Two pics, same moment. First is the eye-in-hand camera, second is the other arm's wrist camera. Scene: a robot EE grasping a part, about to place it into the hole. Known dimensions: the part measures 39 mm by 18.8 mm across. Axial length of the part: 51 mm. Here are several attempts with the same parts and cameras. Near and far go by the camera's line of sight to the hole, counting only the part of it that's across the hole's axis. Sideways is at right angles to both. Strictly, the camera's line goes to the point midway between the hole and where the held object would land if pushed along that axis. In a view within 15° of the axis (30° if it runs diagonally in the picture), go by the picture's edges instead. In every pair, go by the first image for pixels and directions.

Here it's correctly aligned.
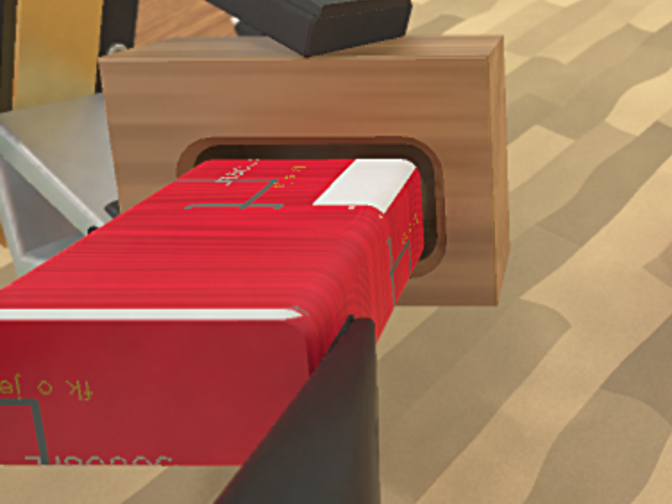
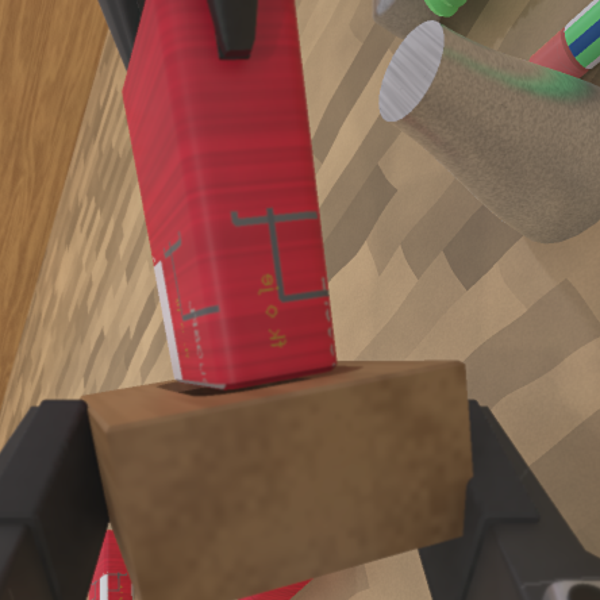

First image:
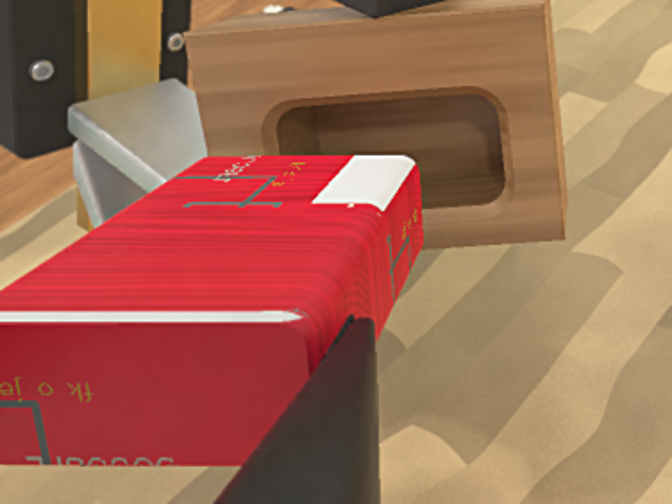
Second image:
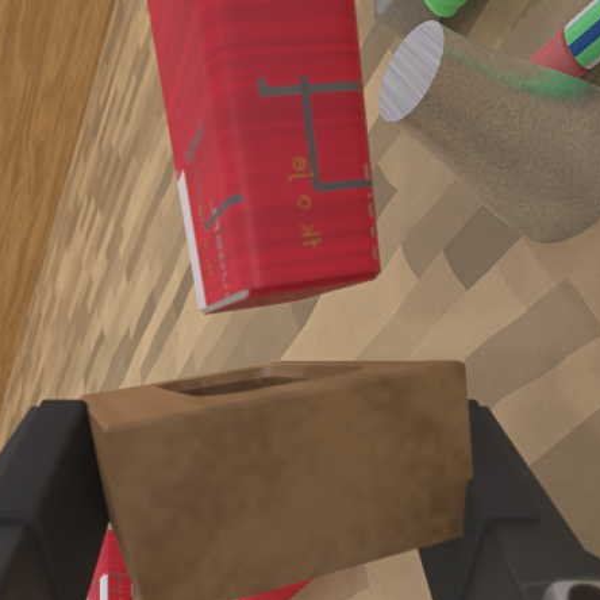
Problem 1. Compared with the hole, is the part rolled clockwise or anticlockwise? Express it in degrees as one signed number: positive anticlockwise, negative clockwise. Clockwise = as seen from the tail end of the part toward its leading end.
-4
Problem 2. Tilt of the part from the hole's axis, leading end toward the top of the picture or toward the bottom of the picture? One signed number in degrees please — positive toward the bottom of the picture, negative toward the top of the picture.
0
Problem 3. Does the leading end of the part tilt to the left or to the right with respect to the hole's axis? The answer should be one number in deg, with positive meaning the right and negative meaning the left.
0
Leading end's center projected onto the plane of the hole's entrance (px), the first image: (333, 181)

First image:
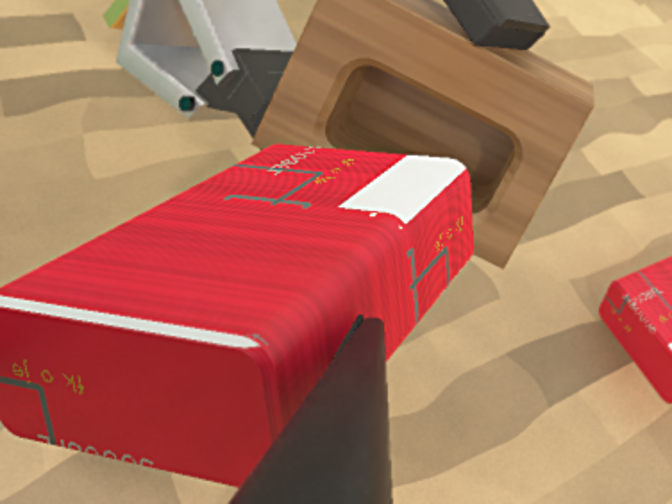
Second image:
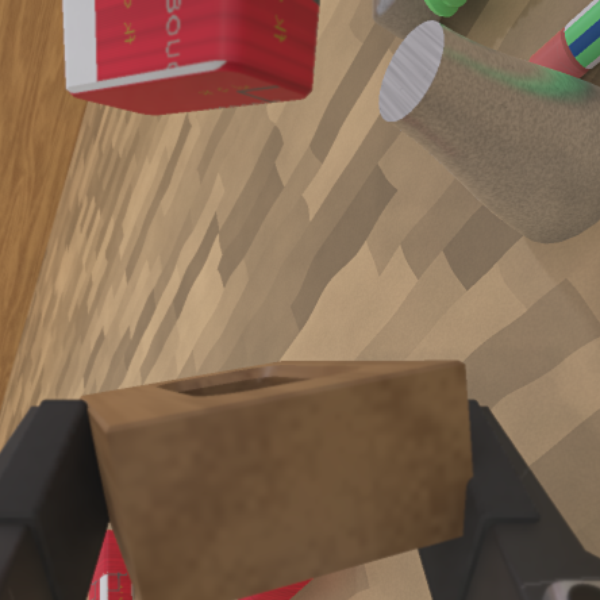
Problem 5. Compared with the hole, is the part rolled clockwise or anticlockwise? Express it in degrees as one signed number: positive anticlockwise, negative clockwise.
+29
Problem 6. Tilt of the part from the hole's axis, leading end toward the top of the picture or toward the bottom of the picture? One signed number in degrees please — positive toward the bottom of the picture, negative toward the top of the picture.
-3
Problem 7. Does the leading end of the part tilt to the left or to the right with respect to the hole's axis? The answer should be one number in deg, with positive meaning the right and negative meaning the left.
+14
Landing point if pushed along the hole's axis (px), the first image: (423, 130)

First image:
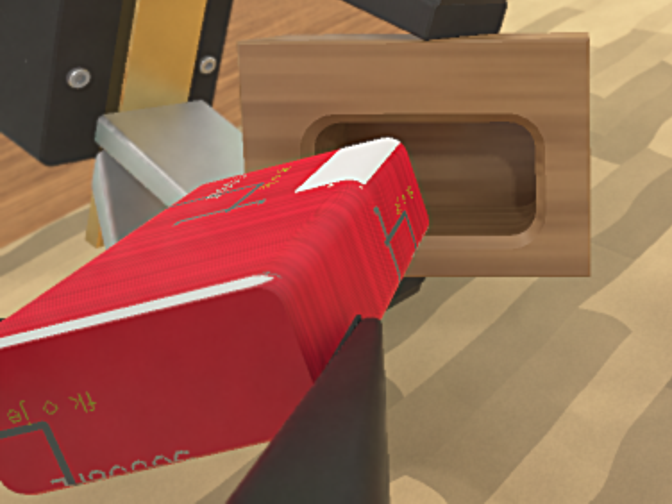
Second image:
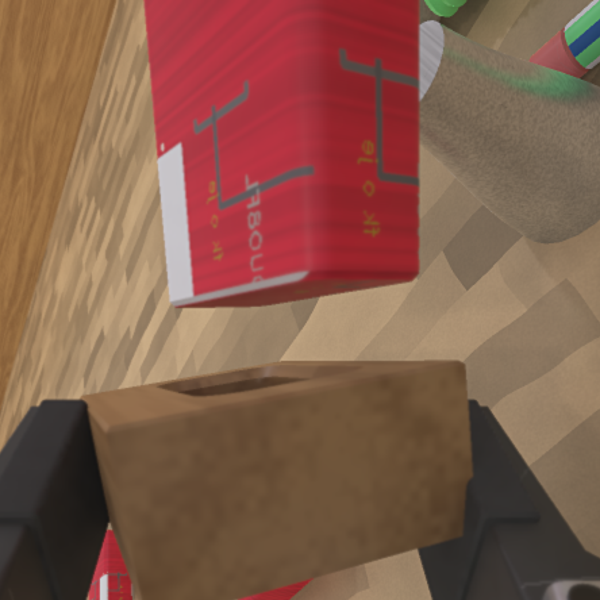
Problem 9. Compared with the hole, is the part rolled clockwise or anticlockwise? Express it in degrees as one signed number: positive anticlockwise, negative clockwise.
+14
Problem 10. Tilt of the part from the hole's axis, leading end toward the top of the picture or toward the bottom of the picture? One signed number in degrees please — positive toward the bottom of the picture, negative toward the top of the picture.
-6
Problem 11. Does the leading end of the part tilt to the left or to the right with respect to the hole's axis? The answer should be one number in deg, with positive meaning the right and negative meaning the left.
0
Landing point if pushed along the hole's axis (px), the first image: (335, 191)

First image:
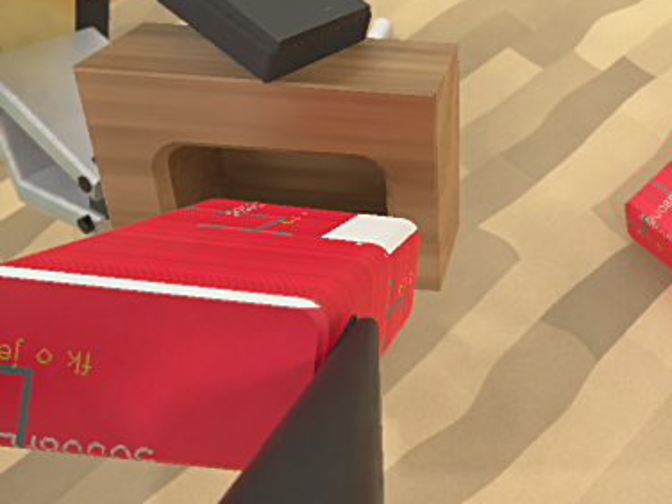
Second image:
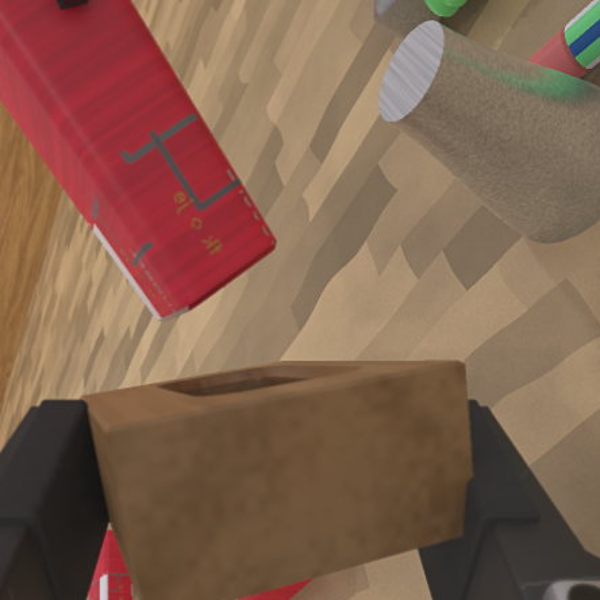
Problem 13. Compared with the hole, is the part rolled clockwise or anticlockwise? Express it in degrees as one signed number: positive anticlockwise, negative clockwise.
-2
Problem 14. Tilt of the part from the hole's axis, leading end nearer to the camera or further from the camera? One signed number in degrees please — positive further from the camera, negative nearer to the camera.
+23
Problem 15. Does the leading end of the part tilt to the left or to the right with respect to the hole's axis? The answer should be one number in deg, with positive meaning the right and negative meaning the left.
+12
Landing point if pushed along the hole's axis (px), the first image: (335, 208)
